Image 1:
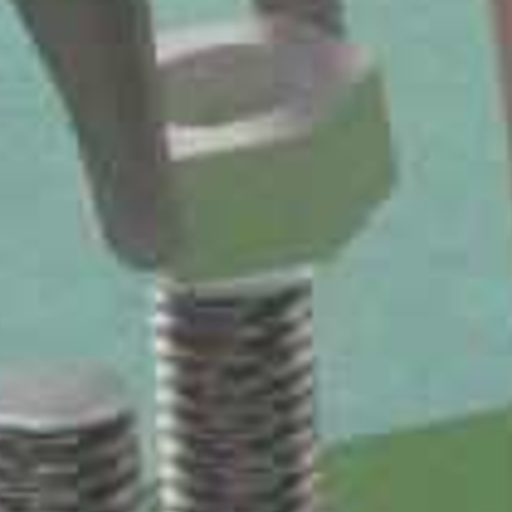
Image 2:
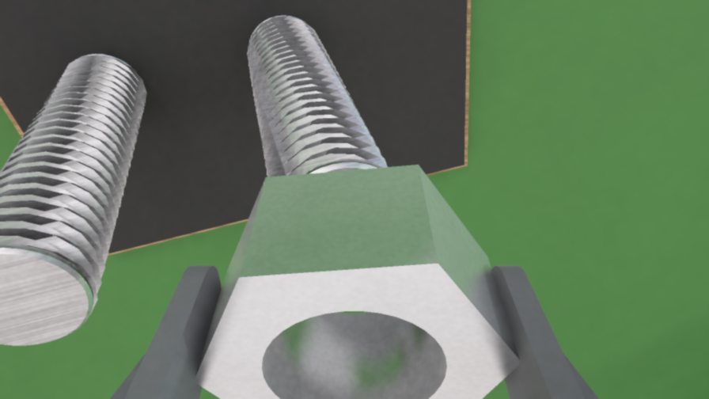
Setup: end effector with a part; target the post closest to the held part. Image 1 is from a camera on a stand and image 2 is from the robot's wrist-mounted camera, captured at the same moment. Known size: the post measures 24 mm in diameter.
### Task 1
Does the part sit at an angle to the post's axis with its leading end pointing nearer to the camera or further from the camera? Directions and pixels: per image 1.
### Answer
further
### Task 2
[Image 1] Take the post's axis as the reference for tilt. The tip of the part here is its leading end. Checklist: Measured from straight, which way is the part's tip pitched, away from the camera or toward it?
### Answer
The tip is pitched 11° away from the camera.
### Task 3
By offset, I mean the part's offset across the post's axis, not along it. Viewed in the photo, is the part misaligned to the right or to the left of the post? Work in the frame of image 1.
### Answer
Right
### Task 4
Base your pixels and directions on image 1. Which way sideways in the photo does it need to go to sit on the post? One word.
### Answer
left
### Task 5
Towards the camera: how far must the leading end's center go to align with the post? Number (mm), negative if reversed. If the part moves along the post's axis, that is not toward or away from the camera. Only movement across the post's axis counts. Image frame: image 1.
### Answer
-1.6
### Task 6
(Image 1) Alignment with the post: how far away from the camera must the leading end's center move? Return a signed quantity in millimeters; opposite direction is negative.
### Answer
1.6
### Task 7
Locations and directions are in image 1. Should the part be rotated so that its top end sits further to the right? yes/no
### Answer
yes
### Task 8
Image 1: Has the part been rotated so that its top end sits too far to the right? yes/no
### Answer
no
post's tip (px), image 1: [230, 264]
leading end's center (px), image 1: [245, 209]
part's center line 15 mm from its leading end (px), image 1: [228, 117]
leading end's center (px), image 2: [354, 265]
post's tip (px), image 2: [342, 219]
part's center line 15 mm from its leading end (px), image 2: [354, 338]
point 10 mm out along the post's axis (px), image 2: [355, 257]
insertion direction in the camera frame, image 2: [-0.23, -0.58, 0.78]
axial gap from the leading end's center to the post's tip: 8.7 mm
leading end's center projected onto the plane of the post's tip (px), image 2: [343, 232]
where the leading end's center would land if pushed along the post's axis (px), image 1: [248, 267]
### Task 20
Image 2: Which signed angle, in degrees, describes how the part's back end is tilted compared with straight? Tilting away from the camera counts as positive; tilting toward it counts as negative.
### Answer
-3°
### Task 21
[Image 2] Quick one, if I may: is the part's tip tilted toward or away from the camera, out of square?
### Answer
Away
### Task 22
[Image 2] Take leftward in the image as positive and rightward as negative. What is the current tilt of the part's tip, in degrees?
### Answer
-13°
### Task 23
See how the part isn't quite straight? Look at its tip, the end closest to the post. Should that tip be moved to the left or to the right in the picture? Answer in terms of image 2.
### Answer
Left
